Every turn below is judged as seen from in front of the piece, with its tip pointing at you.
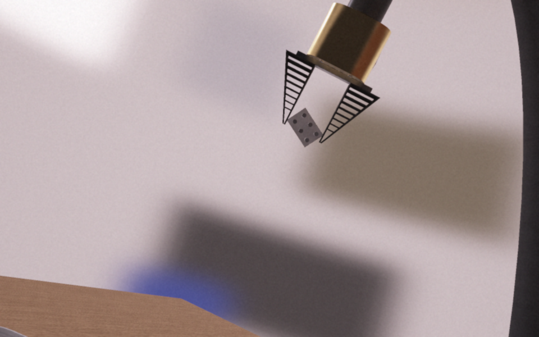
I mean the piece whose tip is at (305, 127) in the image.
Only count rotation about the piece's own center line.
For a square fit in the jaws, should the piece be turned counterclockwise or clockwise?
counterclockwise
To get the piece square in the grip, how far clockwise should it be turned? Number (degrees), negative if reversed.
-29
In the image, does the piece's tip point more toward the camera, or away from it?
toward
